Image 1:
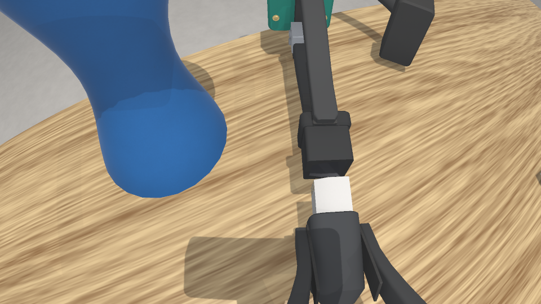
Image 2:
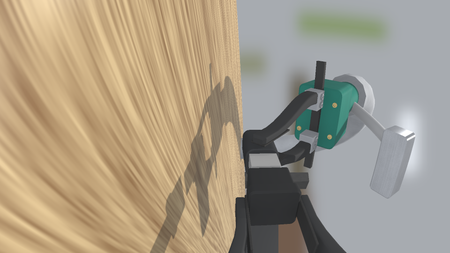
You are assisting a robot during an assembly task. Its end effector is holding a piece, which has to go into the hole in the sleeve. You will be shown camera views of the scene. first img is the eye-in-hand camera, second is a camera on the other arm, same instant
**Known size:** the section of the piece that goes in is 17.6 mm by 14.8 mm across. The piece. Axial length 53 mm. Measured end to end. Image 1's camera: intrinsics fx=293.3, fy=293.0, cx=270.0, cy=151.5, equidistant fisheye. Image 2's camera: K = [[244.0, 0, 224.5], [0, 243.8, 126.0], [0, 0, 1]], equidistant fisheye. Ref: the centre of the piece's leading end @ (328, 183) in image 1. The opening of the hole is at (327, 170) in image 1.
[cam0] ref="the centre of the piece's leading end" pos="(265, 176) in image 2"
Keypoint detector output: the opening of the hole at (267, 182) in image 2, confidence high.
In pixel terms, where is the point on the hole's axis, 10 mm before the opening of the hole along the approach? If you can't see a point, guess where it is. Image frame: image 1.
(329, 190)
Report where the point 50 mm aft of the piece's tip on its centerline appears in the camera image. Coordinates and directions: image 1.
(337, 296)
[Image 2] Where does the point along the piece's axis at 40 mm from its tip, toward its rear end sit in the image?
(257, 146)
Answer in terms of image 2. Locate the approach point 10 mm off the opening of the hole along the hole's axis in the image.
(264, 173)
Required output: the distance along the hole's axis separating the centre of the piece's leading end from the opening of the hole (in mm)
6 mm
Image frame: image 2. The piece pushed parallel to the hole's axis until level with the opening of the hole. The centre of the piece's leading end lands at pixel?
(267, 182)
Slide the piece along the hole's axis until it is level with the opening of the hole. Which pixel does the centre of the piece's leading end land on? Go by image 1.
(327, 170)
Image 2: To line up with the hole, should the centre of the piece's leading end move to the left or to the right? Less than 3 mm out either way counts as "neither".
neither
